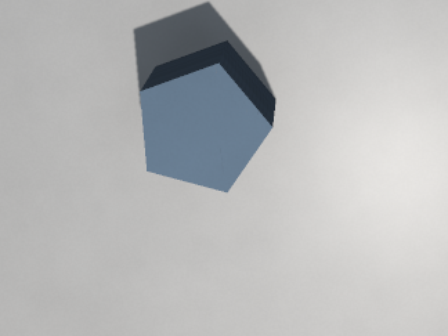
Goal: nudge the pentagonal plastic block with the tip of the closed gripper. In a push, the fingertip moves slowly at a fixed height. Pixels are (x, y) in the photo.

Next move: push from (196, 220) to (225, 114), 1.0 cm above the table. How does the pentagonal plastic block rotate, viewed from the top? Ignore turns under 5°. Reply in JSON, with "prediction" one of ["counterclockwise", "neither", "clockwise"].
{"prediction": "counterclockwise"}

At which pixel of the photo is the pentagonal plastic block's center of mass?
(206, 115)

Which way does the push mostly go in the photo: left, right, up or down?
up
